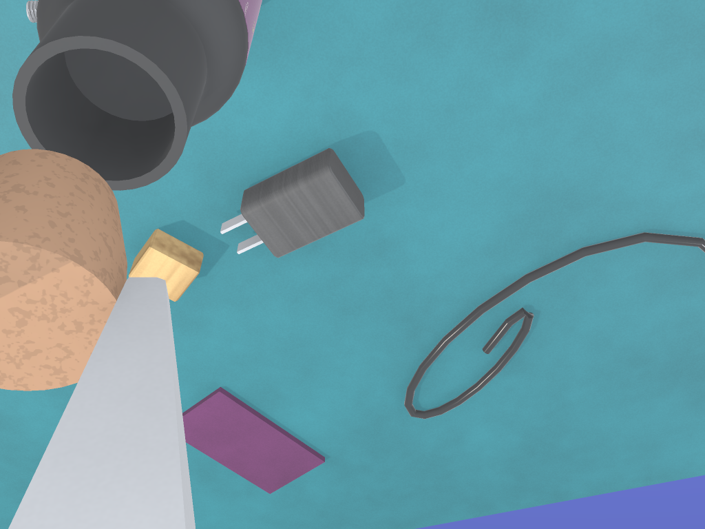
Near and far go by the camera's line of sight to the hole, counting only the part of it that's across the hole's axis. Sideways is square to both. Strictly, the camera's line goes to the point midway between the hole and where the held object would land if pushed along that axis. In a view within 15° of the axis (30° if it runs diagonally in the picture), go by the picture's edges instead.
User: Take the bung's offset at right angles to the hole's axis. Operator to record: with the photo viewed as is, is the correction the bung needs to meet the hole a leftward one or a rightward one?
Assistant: Rightward
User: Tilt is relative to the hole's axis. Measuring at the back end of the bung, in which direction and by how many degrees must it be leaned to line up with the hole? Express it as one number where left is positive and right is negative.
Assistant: +7°
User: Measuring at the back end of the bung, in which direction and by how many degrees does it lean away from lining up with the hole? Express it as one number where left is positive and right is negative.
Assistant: -7°
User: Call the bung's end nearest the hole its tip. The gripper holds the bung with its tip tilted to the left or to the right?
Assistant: The tip is tilted to the left.
